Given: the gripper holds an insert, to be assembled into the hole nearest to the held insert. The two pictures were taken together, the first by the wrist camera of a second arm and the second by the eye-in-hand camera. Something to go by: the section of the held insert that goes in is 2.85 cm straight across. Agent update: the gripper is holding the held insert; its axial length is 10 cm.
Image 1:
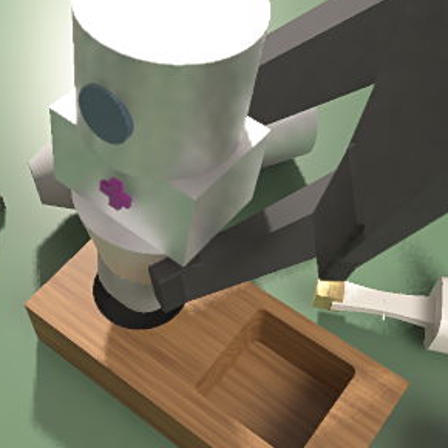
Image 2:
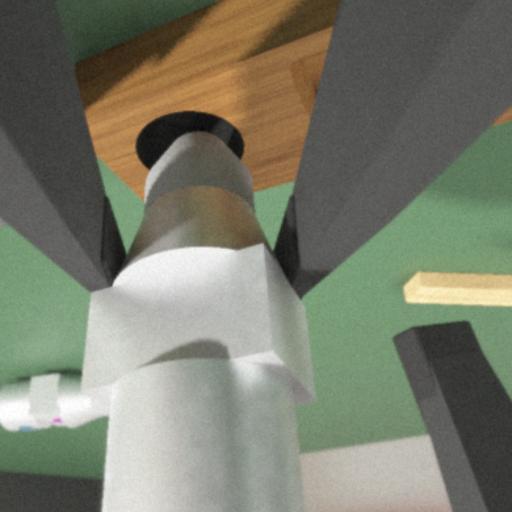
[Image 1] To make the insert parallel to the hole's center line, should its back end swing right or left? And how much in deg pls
left, 6.3°
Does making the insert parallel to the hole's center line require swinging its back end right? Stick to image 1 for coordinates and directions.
no
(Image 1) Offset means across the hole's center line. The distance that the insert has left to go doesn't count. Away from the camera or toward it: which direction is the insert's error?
Toward the camera.
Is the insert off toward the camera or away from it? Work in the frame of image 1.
toward
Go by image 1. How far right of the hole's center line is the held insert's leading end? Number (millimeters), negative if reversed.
+0.7
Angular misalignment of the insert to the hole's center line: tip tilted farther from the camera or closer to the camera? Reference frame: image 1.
closer
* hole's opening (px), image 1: (140, 286)
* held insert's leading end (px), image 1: (143, 290)
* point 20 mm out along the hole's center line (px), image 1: (136, 250)
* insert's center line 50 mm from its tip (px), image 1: (154, 180)
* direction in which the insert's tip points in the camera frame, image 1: [-0.07, 0.59, 0.81]
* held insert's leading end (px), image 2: (198, 153)
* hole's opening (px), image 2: (190, 149)
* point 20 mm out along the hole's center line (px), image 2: (190, 210)
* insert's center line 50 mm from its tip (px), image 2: (200, 310)
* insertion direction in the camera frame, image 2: [-0.01, -0.91, 0.42]
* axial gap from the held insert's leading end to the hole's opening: 1.2 mm
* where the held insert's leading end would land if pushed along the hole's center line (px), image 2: (198, 149)
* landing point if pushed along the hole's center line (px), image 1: (143, 292)
